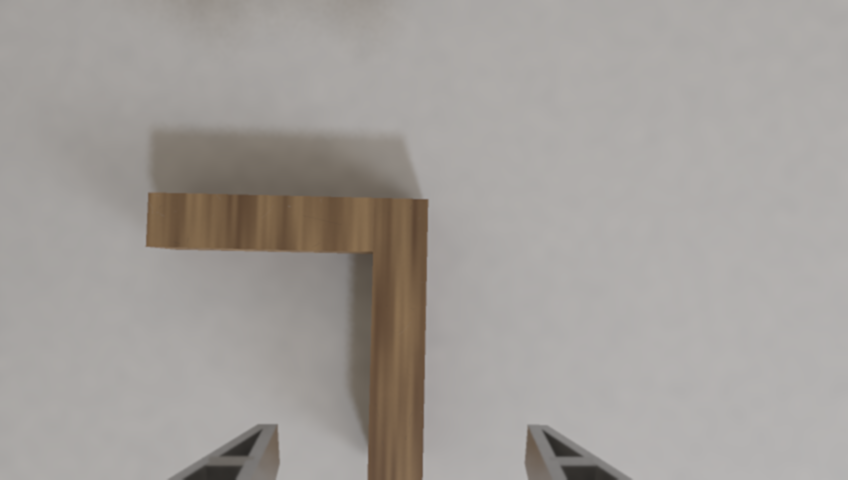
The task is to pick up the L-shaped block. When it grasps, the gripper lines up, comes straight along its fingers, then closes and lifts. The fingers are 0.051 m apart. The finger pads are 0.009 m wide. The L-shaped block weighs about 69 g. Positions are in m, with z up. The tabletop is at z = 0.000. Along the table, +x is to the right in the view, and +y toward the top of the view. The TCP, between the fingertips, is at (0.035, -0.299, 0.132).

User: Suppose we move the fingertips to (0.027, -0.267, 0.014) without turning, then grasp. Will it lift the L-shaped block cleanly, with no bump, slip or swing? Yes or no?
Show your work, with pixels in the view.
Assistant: Open fingertips: (321, 278) and (448, 279)
Their height above the table: 0.014 m
Way in: clear.
The fingers overlap it by 0.018 m from their tips.
Width at the pads: 0.020 m
Once gripped, the pads press on it head-on.
Weight: about 69 g
Center of mass: (341, 285)
The pads can hold that.
Answer: Yes
